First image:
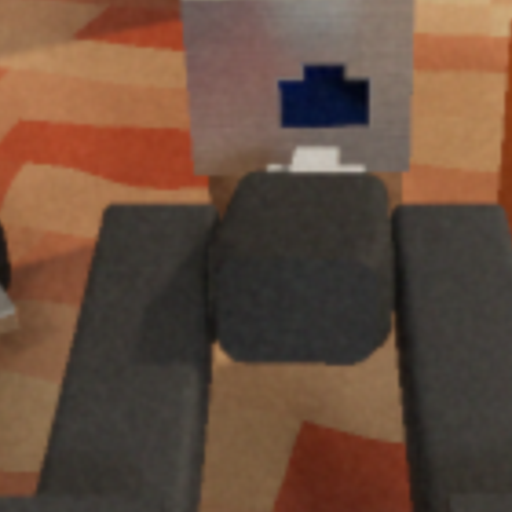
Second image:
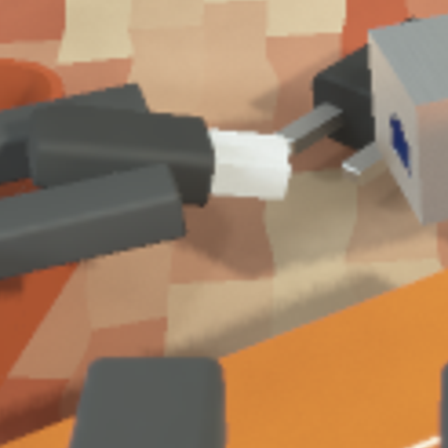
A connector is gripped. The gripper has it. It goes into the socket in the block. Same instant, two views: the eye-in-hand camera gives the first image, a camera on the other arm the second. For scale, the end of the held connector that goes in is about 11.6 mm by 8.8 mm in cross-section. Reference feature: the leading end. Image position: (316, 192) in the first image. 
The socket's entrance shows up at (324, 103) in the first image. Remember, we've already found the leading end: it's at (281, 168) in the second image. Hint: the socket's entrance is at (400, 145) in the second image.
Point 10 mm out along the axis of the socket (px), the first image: (325, 138)
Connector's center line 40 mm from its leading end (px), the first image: (300, 288)
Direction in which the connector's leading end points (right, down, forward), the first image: [0.02, -0.28, 0.96]
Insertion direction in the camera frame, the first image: [-0.02, -0.56, 0.83]
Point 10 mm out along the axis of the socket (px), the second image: (350, 156)
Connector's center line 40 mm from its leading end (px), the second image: (71, 150)
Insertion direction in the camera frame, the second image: [0.96, -0.24, 0.16]
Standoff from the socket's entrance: 0.023 m
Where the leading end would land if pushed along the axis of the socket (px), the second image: (398, 142)
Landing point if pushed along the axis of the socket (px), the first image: (315, 103)
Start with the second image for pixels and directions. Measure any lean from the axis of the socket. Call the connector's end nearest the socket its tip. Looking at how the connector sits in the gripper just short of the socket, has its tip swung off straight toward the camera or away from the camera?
Its tip has swung 8° away from the camera.
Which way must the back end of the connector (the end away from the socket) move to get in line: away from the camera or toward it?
Away from the camera
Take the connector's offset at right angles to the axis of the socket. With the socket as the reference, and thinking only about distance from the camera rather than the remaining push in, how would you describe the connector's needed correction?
Closer to the camera
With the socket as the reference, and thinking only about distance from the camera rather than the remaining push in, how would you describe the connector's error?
Further from the camera than the target
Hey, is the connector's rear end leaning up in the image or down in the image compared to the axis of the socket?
Up
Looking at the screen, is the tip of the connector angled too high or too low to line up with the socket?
Too low
